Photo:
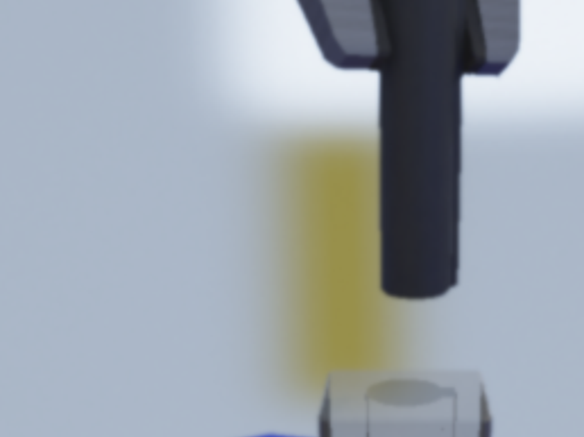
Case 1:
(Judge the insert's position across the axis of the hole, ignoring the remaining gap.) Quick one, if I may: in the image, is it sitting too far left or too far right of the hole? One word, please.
right

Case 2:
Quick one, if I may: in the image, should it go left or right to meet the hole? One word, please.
left

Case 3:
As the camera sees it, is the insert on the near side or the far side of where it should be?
the far side
